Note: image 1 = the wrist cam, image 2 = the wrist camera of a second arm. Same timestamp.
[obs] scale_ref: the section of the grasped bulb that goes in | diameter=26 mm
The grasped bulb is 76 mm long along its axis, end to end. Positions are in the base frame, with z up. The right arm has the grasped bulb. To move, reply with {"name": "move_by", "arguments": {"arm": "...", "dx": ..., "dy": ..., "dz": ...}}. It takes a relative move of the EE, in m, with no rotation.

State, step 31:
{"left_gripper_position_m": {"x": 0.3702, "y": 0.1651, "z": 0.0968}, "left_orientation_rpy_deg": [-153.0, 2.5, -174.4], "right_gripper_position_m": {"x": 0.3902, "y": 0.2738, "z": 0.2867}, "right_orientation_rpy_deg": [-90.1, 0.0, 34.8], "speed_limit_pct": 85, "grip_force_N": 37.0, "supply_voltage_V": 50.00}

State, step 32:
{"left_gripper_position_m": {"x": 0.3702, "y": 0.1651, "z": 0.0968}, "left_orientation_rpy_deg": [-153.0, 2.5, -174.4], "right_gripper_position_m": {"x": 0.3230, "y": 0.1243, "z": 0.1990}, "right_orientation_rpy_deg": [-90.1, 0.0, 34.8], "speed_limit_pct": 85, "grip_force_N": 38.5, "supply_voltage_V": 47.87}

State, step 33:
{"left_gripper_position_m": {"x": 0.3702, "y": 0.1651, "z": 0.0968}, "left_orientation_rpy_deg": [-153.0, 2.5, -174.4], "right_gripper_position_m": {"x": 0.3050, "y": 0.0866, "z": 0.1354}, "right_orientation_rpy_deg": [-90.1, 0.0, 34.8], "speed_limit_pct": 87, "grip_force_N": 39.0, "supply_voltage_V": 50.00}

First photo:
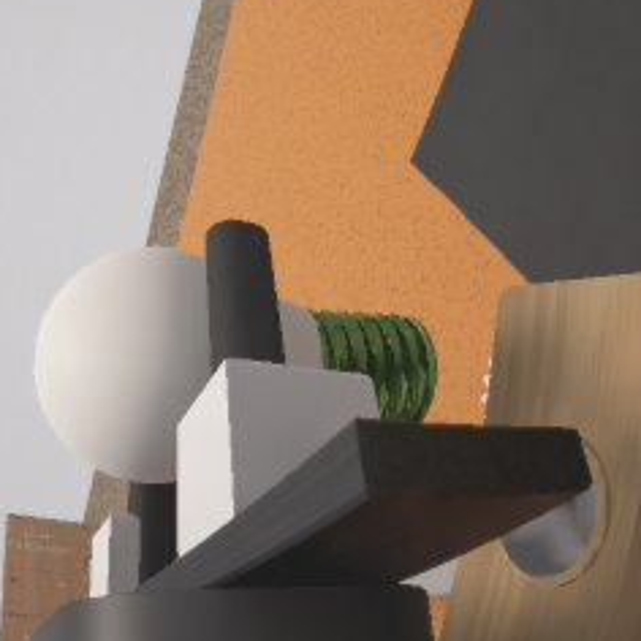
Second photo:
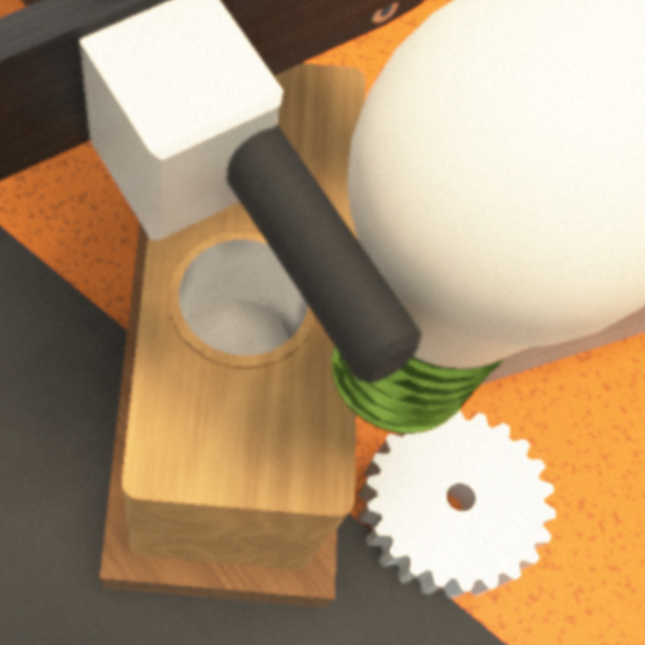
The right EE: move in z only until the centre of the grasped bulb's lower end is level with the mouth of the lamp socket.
{"name": "move_by", "arguments": {"arm": "right", "dx": 0.0000, "dy": 0.0000, "dz": -0.0197}}
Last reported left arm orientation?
[-153.0, 2.5, -174.4]
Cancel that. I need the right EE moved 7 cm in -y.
{"name": "move_by", "arguments": {"arm": "right", "dx": 0.0000, "dy": -0.0700, "dz": 0.0000}}
